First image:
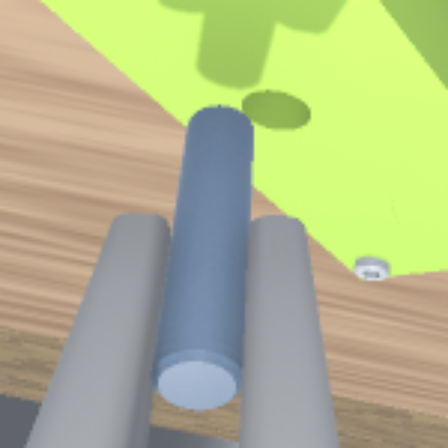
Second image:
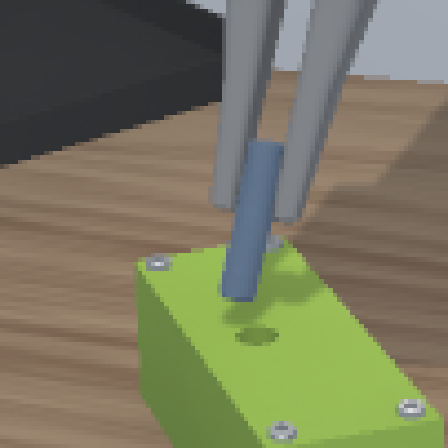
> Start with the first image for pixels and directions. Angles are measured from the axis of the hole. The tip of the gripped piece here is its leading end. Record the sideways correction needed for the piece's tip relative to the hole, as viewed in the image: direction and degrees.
Right, 6°
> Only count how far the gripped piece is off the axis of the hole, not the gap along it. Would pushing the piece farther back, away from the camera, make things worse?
No
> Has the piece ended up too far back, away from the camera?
No
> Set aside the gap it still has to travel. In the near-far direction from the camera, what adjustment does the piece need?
Move it farther from the camera.
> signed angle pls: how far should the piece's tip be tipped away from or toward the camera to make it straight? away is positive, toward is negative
-20°
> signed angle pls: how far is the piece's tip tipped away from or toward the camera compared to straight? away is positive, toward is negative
+20°
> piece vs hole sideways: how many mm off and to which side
7.4 mm, left
